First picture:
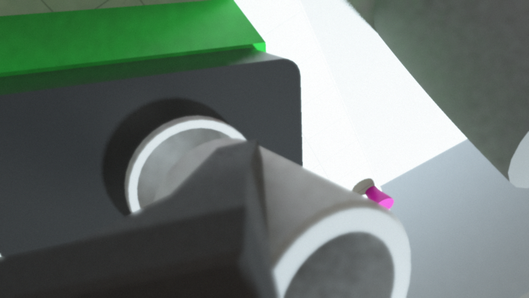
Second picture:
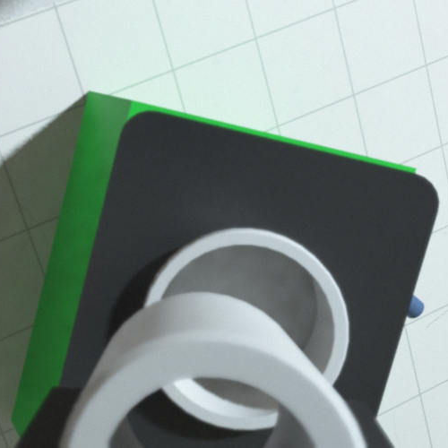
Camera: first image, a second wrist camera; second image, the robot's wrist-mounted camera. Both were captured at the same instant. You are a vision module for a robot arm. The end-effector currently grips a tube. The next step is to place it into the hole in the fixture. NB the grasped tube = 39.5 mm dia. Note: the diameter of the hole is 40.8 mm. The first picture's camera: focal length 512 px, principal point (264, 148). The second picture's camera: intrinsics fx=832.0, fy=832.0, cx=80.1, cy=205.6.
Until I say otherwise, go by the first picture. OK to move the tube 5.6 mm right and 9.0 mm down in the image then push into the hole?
No. Swing the tube's back end 6° left, pivoting on its leading end. Then make that move, and slide it straight in.
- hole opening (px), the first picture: (196, 185)
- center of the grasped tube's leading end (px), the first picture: (221, 209)
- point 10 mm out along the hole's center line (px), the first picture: (206, 195)
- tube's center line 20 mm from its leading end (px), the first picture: (260, 239)
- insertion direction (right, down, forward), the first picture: [-0.43, -0.29, 0.86]
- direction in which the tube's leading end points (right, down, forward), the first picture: [-0.52, -0.25, 0.82]
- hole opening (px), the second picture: (243, 332)
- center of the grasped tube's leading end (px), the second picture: (201, 399)
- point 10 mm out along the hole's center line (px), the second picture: (246, 343)
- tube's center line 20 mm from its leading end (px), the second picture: (204, 427)
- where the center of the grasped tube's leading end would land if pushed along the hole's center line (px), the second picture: (198, 342)
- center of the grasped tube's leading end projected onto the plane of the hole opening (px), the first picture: (179, 162)
